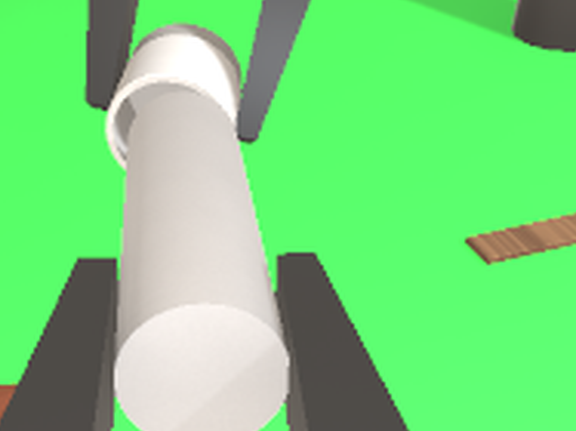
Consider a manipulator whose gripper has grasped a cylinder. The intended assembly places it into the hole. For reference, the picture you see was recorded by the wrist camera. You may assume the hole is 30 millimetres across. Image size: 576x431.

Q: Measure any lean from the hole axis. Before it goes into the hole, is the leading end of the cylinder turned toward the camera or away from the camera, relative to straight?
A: away

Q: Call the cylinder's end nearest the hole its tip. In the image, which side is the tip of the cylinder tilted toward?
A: Left

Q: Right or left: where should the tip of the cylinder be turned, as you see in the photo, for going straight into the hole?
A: right

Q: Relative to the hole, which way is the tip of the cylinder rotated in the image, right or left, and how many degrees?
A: Left, 7 degrees

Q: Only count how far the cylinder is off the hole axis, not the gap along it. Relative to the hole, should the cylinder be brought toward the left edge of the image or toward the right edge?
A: It should be brought toward the left edge.

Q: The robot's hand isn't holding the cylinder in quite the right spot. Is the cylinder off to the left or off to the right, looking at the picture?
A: It's off to the right.
